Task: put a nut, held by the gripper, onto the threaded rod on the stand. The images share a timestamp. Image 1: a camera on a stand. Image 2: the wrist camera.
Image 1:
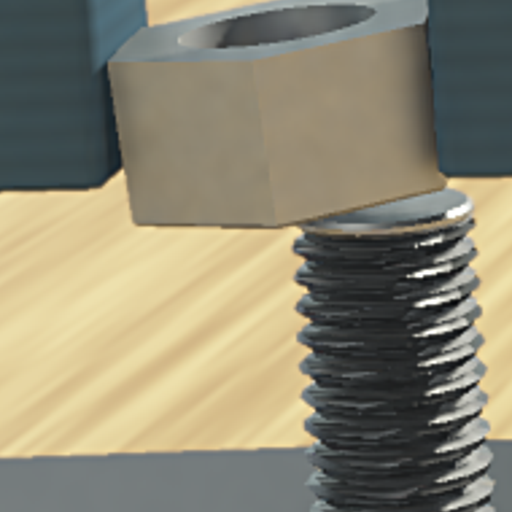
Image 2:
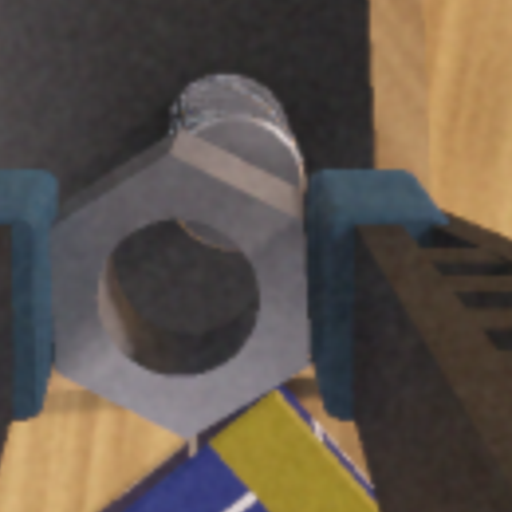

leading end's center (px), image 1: x=300, y=188
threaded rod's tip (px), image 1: x=381, y=203
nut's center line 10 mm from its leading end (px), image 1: x=277, y=29
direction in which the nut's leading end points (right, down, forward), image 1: [0.14, 0.98, 0.11]
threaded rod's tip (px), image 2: x=235, y=184
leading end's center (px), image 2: x=188, y=261
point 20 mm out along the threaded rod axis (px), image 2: x=245, y=246
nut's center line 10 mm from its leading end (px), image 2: x=178, y=297
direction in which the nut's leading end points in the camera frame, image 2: [0.08, -0.14, 0.99]
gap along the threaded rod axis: 2.4 mm
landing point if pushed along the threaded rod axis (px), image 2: x=188, y=253
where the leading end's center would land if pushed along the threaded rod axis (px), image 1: x=303, y=226
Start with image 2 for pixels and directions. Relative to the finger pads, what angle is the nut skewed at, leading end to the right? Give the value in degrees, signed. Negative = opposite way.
4.5
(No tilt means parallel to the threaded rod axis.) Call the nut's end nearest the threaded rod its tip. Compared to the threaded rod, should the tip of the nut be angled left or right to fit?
Left.
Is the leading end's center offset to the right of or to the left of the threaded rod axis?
left
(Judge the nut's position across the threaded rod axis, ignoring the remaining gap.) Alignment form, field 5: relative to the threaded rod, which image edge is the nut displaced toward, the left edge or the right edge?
Left edge
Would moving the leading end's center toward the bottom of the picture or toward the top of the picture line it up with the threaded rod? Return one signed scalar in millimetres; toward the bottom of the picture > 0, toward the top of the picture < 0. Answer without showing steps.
-5.9
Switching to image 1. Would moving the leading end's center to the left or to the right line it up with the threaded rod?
right
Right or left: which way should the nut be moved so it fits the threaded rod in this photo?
right
